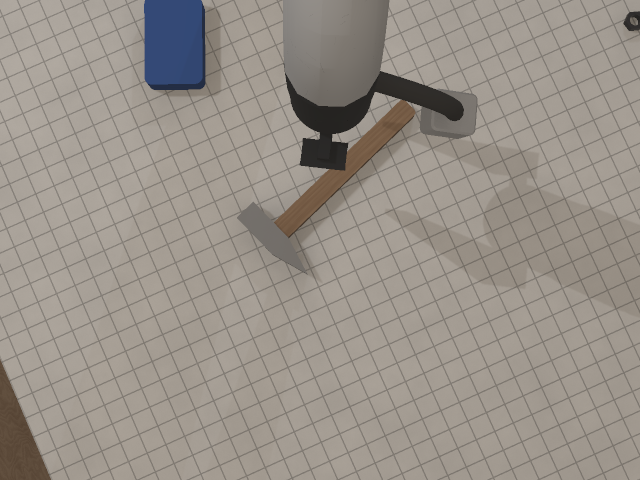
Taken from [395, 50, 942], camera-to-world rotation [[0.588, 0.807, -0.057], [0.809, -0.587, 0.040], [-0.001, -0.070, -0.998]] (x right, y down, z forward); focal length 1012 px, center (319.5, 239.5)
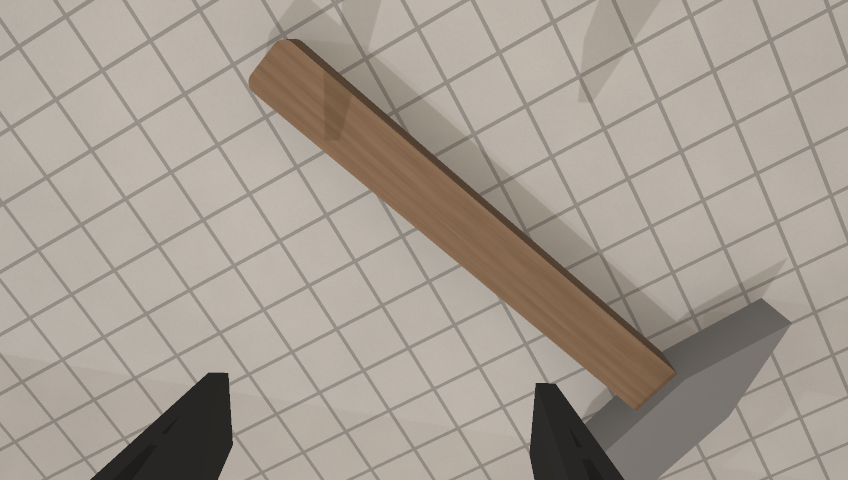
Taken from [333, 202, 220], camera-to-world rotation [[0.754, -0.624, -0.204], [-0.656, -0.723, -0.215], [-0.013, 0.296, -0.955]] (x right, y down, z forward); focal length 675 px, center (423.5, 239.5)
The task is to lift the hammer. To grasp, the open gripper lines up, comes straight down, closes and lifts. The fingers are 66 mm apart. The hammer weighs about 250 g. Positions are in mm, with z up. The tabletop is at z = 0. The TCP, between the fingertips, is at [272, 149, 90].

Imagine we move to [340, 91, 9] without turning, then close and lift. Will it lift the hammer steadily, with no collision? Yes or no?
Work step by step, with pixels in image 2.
Open fingertips: [568, 274] and [768, 281]
Their height above the table: 9 mm
Way in: a finger hits the hammer at [560, 272].
Answer: No
